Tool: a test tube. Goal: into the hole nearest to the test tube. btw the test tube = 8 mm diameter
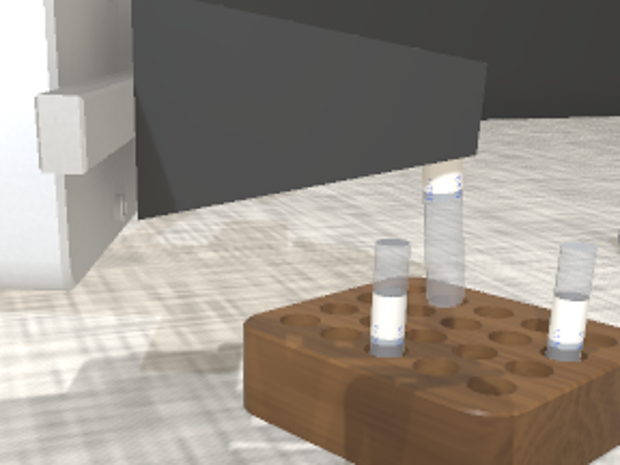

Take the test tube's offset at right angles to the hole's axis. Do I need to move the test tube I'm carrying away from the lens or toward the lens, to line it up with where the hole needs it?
I need to move it away from the lens.

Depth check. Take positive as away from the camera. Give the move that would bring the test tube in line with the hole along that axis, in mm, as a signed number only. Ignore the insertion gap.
+3.3

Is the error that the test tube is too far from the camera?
No

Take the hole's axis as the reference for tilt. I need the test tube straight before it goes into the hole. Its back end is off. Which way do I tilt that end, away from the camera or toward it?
Away from the camera.

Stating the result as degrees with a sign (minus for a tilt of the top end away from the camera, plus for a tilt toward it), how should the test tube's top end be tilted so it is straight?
-8°

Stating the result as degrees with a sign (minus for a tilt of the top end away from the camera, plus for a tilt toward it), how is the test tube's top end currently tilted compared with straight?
+8°

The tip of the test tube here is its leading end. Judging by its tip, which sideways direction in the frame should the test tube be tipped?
Left

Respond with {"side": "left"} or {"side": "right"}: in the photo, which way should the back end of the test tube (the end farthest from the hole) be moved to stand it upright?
{"side": "right"}

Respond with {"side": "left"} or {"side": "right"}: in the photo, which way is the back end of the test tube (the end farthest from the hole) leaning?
{"side": "left"}

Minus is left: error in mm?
0.7 mm

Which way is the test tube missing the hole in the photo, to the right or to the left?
It's missing it to the right.
